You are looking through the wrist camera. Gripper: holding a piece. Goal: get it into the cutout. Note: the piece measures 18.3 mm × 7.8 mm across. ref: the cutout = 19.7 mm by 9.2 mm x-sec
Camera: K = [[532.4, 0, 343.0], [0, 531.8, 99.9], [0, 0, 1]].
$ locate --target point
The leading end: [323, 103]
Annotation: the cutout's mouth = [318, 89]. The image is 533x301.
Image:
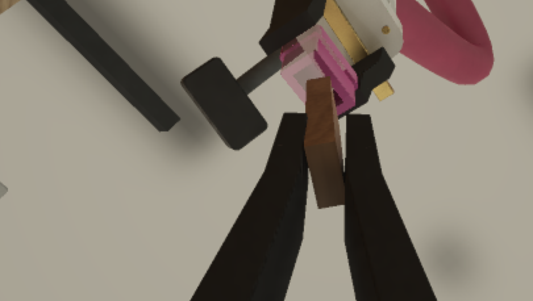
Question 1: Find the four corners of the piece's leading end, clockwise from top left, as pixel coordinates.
[306, 80], [329, 75], [339, 125], [316, 129]
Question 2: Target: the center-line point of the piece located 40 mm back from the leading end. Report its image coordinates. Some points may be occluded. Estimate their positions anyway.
[325, 161]
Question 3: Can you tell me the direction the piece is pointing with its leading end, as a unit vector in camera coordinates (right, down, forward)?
[-0.05, -0.38, 0.93]
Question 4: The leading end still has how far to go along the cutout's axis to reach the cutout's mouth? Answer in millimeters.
17.6 mm
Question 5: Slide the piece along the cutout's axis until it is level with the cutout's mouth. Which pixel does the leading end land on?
[323, 80]
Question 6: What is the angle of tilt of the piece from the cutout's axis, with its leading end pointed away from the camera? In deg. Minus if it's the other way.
5.7
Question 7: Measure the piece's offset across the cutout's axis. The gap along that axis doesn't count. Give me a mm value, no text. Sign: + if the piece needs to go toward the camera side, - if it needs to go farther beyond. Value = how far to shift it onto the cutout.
-3.5
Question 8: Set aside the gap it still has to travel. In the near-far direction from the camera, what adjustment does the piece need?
Move it farther from the camera.
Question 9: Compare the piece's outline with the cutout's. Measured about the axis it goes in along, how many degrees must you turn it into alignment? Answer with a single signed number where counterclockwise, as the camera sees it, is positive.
+24.4 degrees
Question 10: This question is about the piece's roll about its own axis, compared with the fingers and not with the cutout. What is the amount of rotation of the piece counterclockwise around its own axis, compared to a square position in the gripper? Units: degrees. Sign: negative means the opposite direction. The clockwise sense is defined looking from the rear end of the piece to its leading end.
10.9
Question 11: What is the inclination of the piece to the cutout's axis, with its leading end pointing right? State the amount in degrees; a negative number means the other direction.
-1.6
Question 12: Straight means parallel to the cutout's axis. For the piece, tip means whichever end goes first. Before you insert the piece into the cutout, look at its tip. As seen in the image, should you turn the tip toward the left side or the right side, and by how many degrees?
The right side, 1.6 degrees
